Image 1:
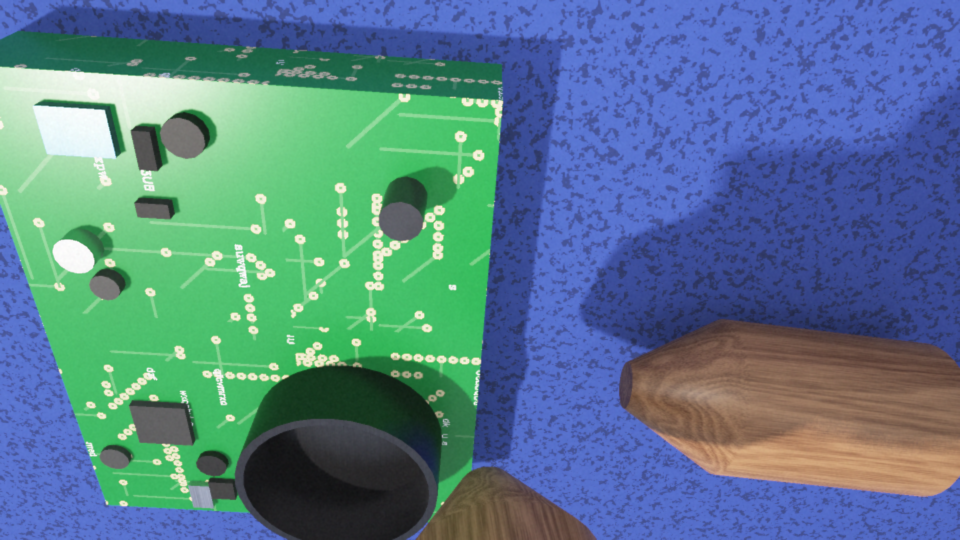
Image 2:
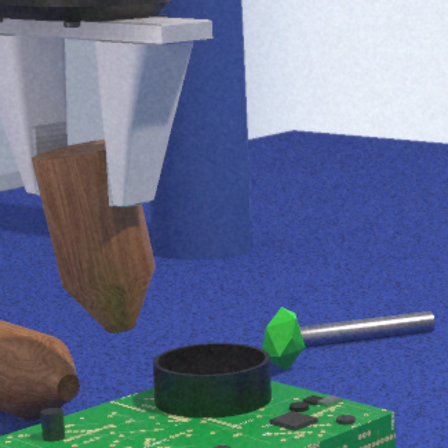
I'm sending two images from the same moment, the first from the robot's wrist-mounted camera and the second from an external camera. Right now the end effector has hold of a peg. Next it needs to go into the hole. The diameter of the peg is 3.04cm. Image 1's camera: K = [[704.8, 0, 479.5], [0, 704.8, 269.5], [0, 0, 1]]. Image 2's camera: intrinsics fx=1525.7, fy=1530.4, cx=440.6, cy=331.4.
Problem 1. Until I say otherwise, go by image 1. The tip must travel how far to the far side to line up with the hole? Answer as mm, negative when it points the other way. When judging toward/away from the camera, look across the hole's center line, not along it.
16.0
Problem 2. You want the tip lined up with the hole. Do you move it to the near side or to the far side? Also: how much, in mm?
Far side, 16.0 mm
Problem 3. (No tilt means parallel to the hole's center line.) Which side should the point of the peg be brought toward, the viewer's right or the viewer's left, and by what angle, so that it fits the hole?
The viewer's right, 6°
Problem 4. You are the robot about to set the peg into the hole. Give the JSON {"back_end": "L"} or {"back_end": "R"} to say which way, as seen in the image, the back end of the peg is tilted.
{"back_end": "R"}
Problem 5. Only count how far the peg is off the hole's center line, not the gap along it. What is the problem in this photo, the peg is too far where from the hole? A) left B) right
B
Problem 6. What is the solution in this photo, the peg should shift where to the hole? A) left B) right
A
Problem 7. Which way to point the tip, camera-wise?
Toward the camera.
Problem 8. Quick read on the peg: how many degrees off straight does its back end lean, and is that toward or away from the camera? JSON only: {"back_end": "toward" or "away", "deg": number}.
{"back_end": "toward", "deg": 7}
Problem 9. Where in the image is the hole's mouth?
[336, 490]
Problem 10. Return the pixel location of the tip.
[486, 487]
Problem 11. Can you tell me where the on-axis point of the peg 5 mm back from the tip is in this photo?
[489, 509]
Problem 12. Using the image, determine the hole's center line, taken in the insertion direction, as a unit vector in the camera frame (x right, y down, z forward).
[0.02, -0.55, 0.83]
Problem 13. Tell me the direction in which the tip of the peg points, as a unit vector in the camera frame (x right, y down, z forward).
[-0.11, -0.46, 0.88]
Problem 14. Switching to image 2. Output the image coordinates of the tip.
[121, 328]
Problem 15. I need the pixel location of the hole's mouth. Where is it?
[211, 358]
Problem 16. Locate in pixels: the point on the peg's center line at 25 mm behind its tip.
[104, 255]
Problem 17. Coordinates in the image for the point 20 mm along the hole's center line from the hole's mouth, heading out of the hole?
[209, 299]
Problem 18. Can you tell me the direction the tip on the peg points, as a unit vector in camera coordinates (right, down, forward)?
[0.16, 0.95, 0.28]
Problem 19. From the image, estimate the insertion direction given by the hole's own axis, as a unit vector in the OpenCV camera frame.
[0.00, 0.96, 0.27]
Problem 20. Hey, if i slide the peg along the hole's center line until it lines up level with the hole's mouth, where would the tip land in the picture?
[123, 354]
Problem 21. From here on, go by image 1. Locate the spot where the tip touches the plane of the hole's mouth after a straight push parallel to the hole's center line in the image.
[486, 447]
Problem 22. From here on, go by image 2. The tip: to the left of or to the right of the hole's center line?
Left
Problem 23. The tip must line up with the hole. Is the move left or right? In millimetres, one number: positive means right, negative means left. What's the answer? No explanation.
28.5
